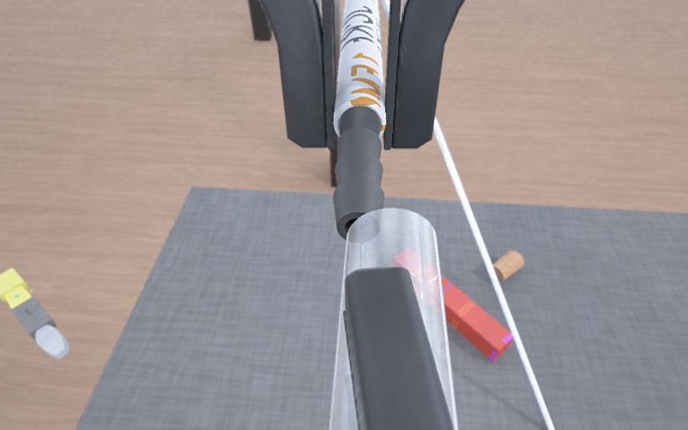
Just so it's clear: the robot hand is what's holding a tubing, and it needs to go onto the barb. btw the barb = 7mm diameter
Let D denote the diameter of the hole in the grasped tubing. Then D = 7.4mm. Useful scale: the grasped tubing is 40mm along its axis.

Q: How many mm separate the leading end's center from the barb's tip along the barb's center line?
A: 1.8 mm
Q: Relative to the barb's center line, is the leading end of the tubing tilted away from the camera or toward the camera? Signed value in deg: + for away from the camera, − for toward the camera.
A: 0
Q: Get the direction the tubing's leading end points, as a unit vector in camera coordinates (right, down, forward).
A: [0.06, -0.71, 0.70]
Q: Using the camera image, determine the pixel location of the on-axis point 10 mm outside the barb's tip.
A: (357, 291)
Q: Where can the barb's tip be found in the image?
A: (358, 228)
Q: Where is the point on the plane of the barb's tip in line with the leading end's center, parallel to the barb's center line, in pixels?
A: (390, 229)
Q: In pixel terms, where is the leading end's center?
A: (390, 239)
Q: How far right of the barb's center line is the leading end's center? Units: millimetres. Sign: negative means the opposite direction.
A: +4.0
